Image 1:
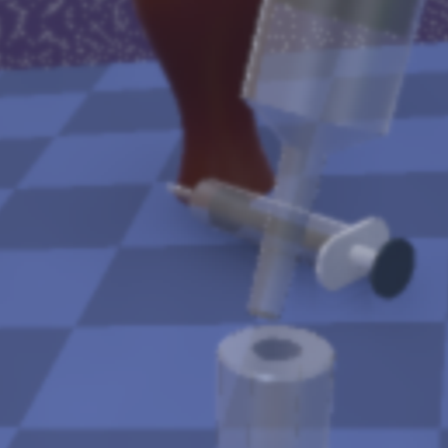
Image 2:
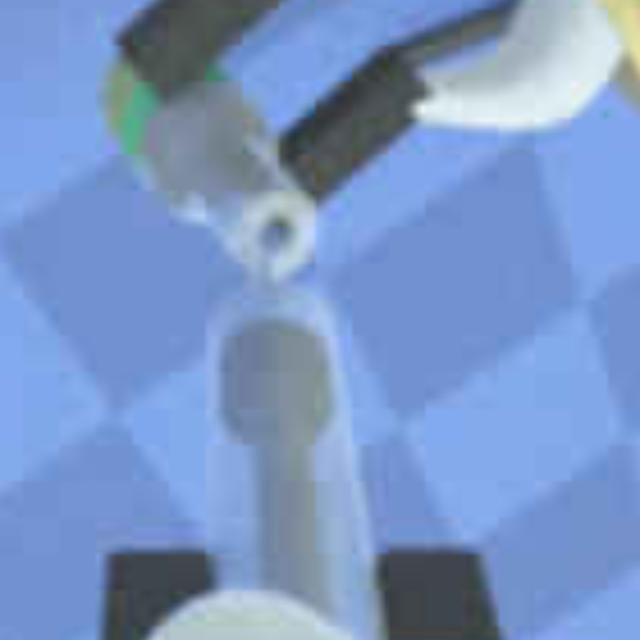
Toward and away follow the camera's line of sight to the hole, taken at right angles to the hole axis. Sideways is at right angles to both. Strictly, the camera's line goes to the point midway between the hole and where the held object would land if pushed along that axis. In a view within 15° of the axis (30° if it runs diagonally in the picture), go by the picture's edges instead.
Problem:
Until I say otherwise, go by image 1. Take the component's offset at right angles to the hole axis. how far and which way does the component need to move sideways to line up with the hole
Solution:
1.4 mm right

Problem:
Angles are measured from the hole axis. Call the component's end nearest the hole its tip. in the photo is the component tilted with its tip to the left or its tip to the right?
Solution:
left

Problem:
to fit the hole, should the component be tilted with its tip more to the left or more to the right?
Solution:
right

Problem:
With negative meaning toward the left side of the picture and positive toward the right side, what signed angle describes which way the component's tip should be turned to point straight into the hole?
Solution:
+12°

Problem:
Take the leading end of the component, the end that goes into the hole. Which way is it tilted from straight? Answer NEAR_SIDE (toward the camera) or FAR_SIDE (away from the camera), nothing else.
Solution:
NEAR_SIDE

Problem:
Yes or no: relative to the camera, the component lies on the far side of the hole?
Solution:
Yes

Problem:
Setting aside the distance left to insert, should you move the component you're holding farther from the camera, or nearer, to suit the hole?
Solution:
Nearer

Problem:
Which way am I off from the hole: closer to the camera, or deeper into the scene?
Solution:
Deeper into the scene.
